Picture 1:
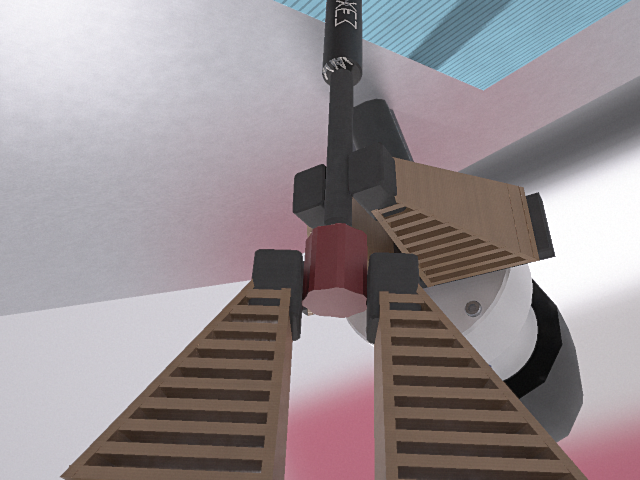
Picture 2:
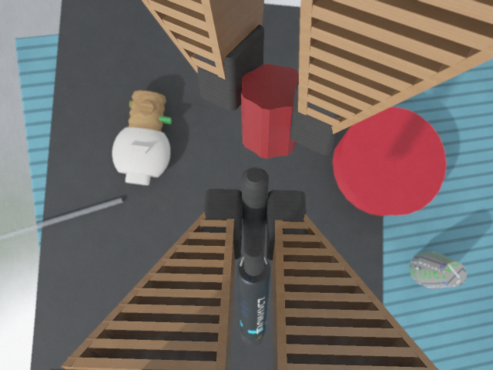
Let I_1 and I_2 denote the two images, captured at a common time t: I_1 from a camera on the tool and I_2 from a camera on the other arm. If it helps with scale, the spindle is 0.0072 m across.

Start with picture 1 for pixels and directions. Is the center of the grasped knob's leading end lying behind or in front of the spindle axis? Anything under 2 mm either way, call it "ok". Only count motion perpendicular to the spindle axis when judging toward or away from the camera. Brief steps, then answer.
Picture 1: leading end at (337, 240), spindle at (337, 229)
Picture 2: leading end at (270, 136), spindle at (255, 175)
Let g be the gap along the axis, d the offset away from picture 1's camera, and s the offset to the right in picture 1
s ≈ 0.0 mm
In picture 1 it looks 2.5 mm out along the axis: 0.83 g + 0.56 d = 2.5
In picture 2 it looks 9.7 mm out along the axis: 0.59 g - 0.69 d - 0.42 s = 9.7
Solving: g = 7.9 mm, d = -7.3 mm
Answer: In front
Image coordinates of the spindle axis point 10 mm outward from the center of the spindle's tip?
(336, 263)
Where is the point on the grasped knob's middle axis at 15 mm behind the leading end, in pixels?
(335, 297)
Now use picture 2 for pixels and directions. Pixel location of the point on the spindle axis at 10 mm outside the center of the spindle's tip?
(255, 150)
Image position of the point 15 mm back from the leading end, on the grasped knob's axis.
(273, 91)
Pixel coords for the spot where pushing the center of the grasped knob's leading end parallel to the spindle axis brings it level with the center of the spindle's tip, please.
(269, 156)
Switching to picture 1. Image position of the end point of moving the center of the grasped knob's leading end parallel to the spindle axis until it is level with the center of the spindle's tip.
(338, 212)
